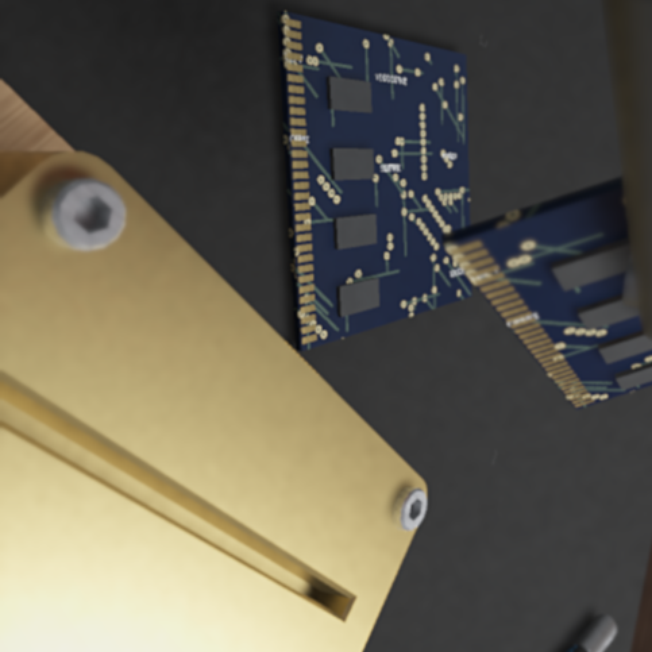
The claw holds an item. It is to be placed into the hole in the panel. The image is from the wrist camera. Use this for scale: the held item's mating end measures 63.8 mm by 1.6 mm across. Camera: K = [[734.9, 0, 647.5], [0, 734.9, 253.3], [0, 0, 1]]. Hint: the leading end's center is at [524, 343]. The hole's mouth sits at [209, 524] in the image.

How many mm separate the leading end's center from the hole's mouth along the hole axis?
21.4 mm

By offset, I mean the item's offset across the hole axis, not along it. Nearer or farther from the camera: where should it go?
nearer

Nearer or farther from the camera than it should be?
farther

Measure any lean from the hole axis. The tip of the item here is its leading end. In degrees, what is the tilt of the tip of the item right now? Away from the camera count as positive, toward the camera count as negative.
-12°

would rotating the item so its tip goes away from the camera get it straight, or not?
yes

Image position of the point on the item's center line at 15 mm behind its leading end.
[618, 313]

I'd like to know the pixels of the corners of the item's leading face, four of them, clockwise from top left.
[444, 239], [572, 400], [574, 408], [445, 250]

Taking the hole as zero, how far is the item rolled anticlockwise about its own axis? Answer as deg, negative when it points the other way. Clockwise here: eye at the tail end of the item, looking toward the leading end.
13

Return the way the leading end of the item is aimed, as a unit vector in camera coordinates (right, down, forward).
[-0.95, 0.31, 0.00]

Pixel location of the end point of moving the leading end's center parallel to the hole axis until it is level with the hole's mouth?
[406, 331]

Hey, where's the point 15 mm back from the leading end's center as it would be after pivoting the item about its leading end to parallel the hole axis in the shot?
[616, 352]

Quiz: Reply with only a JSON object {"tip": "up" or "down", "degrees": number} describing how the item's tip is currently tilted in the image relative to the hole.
{"tip": "down", "degrees": 25}
